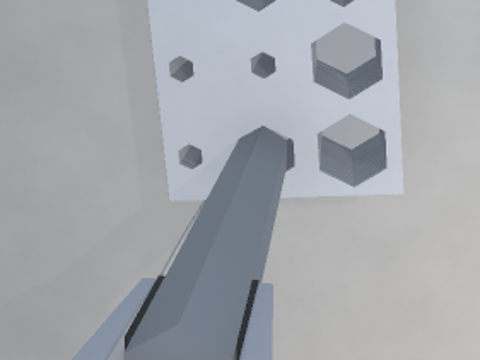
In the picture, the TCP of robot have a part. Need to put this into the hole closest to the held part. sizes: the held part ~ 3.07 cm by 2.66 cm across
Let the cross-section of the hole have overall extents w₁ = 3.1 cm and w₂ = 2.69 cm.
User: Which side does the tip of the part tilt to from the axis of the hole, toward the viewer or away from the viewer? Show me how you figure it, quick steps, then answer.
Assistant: If it were straight, the part would be seen about 32° from end-on
It's seen about 25° from end-on
Its rear end leans 32 - 25 = 7° toward the viewer, so its tip points away from the viewer
Answer: Away
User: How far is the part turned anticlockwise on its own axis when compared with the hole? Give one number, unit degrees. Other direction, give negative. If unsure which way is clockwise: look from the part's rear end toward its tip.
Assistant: -5
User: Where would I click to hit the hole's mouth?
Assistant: [270, 154]
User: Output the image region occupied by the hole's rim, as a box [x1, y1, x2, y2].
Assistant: [245, 129, 294, 178]
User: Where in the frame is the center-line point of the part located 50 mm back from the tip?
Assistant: [244, 203]
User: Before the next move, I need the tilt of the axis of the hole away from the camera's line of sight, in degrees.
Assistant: 32°
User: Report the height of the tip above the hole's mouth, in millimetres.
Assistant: 3.4 mm
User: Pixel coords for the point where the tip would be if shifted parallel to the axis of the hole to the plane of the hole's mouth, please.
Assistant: [263, 149]
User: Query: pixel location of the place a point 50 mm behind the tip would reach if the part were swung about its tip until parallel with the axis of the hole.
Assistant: [242, 216]
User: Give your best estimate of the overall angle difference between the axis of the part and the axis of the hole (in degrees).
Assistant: 7°
